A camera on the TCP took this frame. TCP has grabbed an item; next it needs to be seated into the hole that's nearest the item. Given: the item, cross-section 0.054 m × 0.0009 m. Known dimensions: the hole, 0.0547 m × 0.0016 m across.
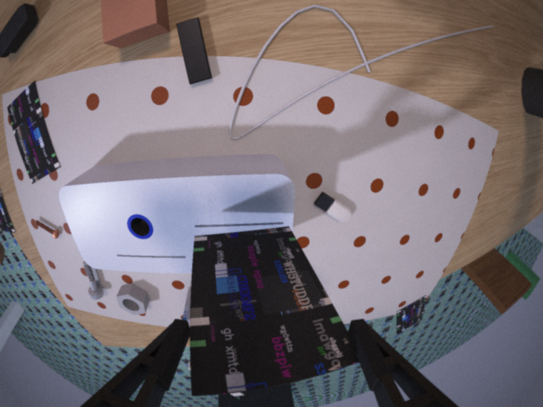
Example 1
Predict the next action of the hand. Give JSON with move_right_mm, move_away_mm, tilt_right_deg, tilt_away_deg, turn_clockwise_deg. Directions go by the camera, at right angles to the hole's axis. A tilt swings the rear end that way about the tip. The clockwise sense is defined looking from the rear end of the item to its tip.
{"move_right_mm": -2.1, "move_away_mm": 2.8, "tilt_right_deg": -7, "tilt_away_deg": 1, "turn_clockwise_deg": 0}
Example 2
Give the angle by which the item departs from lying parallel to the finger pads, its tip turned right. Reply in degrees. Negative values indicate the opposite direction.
-13
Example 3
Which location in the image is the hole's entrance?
(239, 224)
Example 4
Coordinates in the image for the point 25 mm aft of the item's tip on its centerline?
(249, 260)
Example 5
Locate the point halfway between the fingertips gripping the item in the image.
(269, 331)
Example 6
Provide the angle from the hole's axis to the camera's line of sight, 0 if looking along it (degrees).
32
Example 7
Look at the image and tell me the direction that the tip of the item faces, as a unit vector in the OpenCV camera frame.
[-0.22, -0.43, 0.88]
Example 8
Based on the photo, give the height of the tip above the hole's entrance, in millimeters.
11.6
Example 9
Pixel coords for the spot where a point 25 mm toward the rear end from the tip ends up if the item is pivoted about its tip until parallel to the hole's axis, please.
(243, 260)
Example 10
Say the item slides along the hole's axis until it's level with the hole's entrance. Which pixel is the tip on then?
(242, 221)
